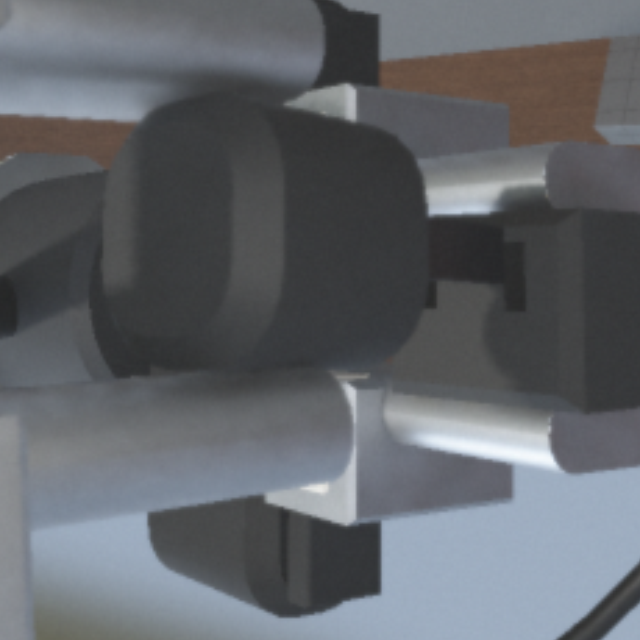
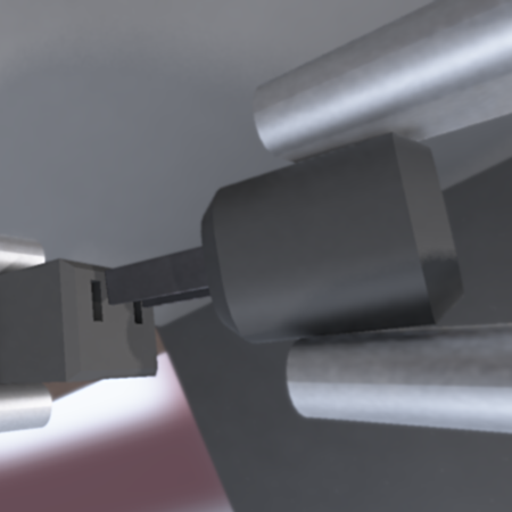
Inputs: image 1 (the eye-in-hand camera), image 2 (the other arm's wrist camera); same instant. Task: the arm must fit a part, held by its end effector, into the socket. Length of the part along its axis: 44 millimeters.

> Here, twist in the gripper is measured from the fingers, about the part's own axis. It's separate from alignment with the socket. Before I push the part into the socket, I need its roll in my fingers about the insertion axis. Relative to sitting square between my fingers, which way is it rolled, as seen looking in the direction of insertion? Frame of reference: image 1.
Clockwise
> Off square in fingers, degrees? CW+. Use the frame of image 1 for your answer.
+3°
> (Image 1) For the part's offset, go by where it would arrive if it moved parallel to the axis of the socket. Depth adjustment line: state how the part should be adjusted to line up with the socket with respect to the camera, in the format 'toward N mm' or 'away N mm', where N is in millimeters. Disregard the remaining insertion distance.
toward 0.7 mm
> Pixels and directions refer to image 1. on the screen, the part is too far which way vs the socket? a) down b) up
b
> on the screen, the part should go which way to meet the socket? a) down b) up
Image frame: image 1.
a
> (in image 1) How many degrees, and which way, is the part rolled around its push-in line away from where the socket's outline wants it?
2° counterclockwise.
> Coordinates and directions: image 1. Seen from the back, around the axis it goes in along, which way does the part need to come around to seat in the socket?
Clockwise
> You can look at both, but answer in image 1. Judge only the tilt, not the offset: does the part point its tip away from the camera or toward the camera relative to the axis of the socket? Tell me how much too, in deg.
Away, 6°
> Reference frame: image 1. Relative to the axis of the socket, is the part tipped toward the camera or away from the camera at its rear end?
Toward
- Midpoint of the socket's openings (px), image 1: (469, 276)
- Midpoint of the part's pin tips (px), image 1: (451, 258)
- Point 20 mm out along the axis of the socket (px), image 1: (345, 274)
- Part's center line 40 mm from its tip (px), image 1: (199, 232)
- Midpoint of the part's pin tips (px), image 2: (125, 290)
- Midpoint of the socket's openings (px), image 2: (118, 302)
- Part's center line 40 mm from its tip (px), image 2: (402, 232)
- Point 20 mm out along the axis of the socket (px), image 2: (222, 285)
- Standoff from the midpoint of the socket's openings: 2.3 mm
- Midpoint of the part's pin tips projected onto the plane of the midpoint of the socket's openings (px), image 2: (115, 292)
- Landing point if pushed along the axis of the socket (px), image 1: (464, 258)
